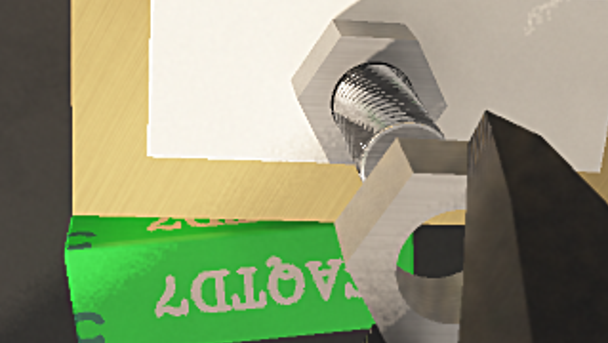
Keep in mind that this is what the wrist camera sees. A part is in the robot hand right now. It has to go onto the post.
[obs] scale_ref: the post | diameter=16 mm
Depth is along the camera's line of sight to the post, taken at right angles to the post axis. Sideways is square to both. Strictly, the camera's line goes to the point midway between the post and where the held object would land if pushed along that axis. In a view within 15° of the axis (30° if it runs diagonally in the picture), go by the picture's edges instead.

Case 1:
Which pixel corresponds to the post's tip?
x=407, y=168

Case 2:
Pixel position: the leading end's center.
x=438, y=225

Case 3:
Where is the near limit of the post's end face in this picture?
x=388, y=132

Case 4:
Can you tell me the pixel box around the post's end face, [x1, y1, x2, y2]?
[364, 126, 451, 208]

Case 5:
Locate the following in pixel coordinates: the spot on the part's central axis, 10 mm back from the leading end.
x=452, y=256

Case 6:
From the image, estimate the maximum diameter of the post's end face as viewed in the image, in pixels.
88 px

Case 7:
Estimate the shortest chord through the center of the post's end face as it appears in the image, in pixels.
80 px

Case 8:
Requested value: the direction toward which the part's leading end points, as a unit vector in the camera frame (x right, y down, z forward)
[-0.12, -0.38, 0.92]

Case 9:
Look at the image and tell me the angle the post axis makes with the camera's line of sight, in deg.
24°

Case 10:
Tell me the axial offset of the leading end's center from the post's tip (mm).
27 mm

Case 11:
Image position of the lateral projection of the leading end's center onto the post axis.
x=444, y=237

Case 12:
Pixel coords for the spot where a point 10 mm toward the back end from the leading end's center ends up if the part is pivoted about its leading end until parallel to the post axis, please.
x=454, y=256

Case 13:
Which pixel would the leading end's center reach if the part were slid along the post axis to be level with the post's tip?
x=402, y=157

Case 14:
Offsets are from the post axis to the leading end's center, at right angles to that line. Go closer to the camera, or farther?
Farther.

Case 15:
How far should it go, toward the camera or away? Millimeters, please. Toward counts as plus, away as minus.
-2 mm
